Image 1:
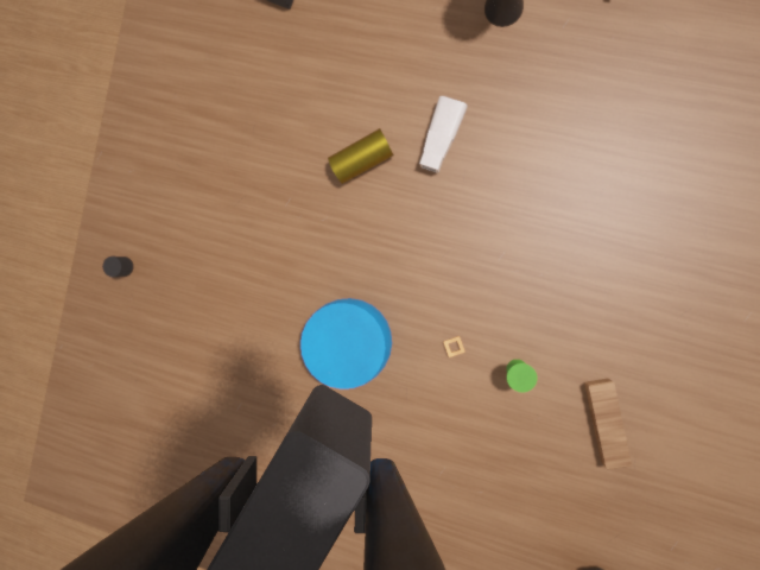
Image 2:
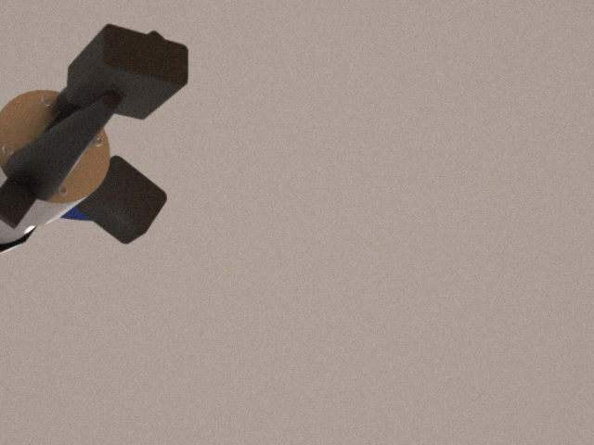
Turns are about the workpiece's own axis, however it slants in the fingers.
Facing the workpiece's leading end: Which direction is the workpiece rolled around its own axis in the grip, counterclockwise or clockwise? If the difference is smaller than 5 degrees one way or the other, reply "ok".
Counterclockwise
